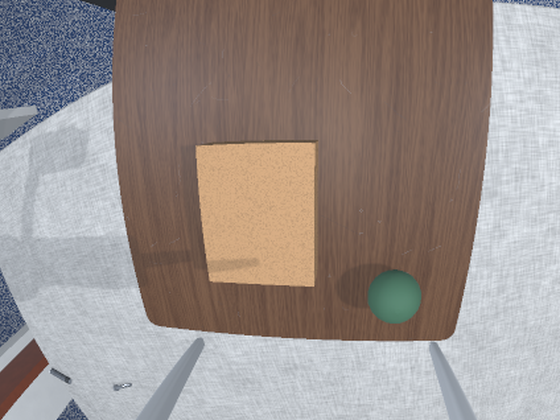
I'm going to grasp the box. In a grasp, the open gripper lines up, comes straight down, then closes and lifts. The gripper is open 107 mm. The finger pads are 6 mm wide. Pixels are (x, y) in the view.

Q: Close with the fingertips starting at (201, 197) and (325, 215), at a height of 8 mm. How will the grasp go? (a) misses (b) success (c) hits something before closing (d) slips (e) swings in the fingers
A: b
